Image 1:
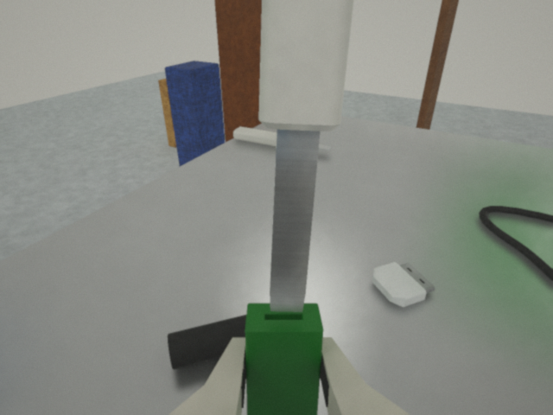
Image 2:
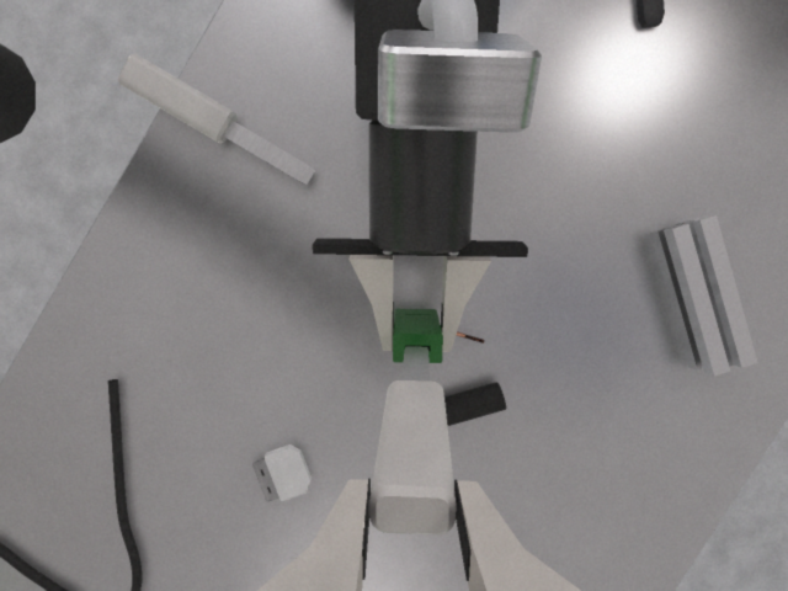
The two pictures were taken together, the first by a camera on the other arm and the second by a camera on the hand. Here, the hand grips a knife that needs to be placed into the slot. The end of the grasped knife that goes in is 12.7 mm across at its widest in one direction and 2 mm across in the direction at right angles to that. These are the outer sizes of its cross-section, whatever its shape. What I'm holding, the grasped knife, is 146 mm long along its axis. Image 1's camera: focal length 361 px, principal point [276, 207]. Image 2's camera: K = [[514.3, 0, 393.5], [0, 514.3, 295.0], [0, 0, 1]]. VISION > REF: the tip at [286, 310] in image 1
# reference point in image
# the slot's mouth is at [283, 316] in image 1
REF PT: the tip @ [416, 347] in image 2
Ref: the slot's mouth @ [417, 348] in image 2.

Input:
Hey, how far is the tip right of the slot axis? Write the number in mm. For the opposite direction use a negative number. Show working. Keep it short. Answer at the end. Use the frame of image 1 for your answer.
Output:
Tip at [286, 310], slot at [283, 316]
Gap along the axis ≈ 3.9 mm
Pushed straight in, it lands at [286, 319]
Its miss has a component of 2.5 px right
Scale that way ≈ 2.71 px/mm
Offset = 2.5 / 2.71 = 0.9 mm
So: 0.9

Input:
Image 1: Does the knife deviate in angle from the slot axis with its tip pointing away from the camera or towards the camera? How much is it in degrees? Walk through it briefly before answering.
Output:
Tip at [286, 310]
50 mm back along its center line: [295, 178]
If it were straight, that would be at [289, 177]
The difference has a component of 0.9 px towards the camera
At about 0.87 px/mm, that's 0.9 / 0.87 = 1.0 mm
Its back end leans asin(1.0 / 50) = 1° that way, so its tip points away from the camera
So: 1 degree away

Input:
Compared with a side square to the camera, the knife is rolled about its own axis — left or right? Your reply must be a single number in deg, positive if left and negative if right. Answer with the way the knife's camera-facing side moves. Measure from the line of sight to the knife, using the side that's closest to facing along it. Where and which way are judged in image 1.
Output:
-5

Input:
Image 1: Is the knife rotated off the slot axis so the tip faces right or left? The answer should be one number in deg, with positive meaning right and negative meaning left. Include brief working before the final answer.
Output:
Tip at [286, 310]
50 mm back along its center line: [295, 178]
If it were straight, that would be at [289, 177]
The difference has a component of 5.3 px right
At about 3.2 px/mm, that's 5.3 / 3.2 = 1.7 mm
Its back end leans asin(1.7 / 50) = 2° that way, so its tip points left
So: -2

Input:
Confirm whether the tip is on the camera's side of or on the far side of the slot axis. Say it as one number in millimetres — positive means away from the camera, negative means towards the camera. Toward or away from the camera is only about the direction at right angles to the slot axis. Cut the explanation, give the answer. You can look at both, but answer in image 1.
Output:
-1.9

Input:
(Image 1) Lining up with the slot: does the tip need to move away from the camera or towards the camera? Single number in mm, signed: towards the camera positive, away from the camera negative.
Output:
-1.9

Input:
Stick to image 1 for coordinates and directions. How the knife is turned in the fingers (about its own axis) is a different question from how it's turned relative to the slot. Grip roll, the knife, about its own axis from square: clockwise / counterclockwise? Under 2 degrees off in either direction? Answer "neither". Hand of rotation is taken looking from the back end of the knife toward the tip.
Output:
neither
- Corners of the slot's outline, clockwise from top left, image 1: [264, 313], [302, 313], [302, 319], [264, 319]
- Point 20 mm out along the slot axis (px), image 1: [284, 269]
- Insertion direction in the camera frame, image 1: [-0.01, 0.94, 0.35]
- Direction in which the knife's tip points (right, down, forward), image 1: [-0.05, 0.93, 0.37]
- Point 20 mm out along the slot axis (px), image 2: [418, 361]
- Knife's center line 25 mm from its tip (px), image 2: [416, 362]
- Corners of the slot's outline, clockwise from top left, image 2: [405, 345], [430, 346], [430, 351], [405, 351]
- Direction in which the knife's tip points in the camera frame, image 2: [0.05, -0.21, 0.98]
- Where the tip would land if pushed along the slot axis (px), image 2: [416, 345]

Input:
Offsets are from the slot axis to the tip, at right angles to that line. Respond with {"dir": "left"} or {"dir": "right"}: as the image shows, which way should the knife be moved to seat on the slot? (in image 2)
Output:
{"dir": "right"}
